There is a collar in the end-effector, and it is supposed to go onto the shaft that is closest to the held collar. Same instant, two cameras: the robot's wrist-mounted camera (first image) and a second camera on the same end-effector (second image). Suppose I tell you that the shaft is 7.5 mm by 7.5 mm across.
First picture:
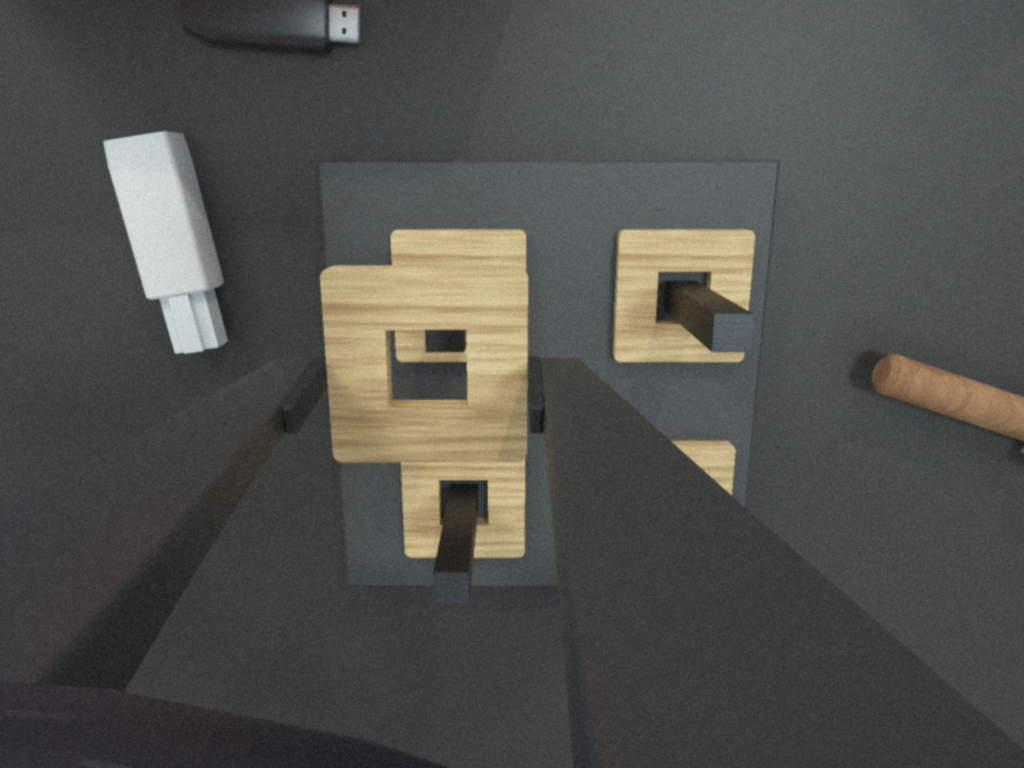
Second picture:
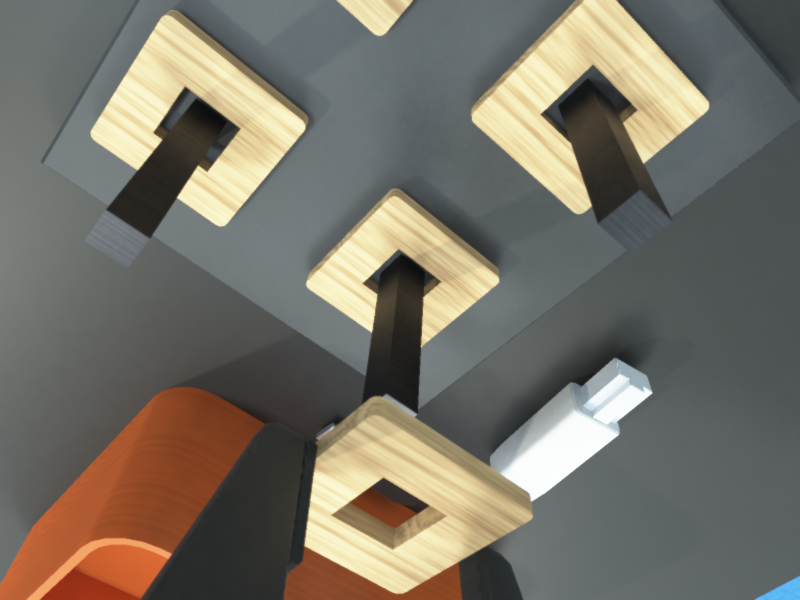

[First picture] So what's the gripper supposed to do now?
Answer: It's lined up and straight, so guide it straight on.
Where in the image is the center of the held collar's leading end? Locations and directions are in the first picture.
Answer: [429, 362]
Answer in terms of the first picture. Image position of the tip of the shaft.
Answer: [444, 333]
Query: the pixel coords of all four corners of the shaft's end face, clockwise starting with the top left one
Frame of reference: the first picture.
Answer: [424, 314], [463, 314], [464, 352], [425, 352]
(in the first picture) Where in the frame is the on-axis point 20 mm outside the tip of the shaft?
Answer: [433, 358]
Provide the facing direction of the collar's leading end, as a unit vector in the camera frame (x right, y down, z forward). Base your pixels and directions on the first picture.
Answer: [0.00, -0.28, 0.96]
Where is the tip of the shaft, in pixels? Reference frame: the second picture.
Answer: [388, 414]
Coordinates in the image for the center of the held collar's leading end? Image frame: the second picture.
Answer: [390, 494]
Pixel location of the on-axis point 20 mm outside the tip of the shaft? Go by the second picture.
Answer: [380, 505]
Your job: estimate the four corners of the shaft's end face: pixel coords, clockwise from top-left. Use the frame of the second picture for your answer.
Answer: [360, 414], [386, 393], [417, 414], [391, 434]
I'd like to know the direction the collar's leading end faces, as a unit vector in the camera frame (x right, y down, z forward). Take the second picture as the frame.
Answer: [0.06, -0.60, 0.80]
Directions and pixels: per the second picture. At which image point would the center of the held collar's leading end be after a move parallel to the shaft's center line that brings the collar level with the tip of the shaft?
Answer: [397, 413]
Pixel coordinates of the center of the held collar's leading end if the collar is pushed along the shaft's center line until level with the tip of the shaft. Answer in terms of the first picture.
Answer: [439, 339]
